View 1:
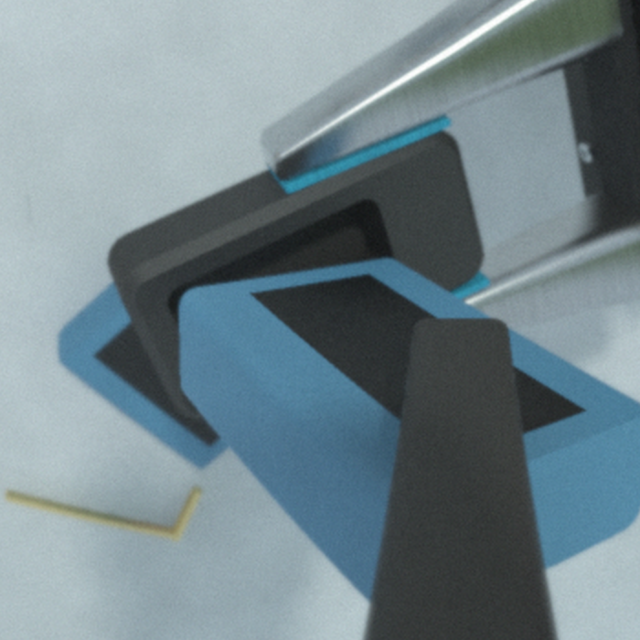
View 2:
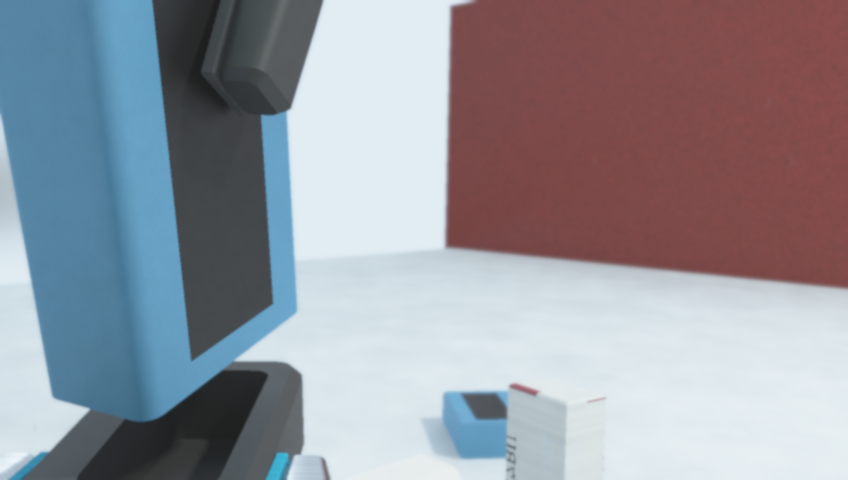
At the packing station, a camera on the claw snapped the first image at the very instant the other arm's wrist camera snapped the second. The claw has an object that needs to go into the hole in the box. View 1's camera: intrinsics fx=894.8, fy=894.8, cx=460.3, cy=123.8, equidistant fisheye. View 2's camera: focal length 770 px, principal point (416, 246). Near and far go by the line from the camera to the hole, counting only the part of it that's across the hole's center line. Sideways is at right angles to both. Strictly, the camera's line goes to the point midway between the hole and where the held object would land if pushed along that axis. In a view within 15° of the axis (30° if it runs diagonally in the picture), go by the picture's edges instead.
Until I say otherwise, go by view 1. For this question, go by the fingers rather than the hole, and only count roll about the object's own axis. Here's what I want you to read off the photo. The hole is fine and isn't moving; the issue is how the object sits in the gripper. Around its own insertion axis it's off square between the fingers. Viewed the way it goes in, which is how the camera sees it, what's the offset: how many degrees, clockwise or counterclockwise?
7 degrees clockwise
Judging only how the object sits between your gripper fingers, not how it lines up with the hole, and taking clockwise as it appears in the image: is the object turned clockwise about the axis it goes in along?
Yes
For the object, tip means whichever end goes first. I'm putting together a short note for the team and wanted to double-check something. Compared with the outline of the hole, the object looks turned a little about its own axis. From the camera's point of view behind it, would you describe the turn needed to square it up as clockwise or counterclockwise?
Counterclockwise
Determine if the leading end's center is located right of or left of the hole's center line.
left
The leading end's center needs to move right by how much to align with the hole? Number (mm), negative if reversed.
3
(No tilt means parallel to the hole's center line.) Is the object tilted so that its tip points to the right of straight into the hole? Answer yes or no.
no
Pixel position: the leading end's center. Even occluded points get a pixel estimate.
(294, 325)
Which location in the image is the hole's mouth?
(288, 288)
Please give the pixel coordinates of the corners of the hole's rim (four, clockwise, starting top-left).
(161, 294), (375, 193), (402, 281), (203, 381)
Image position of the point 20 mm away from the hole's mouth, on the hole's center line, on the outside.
(331, 339)
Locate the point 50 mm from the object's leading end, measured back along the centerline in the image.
(477, 473)
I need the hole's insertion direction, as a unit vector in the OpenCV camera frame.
[-0.51, -0.27, 0.81]
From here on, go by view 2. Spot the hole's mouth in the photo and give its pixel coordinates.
(186, 419)
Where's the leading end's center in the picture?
(187, 346)
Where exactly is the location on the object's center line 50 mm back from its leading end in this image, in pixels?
(154, 41)
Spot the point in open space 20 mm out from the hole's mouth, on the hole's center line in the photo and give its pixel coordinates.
(179, 304)
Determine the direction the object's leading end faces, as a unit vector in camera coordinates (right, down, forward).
[-0.01, 0.94, 0.35]
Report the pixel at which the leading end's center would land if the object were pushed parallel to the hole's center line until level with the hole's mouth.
(191, 410)
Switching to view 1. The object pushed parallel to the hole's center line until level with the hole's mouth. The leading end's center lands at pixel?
(272, 296)
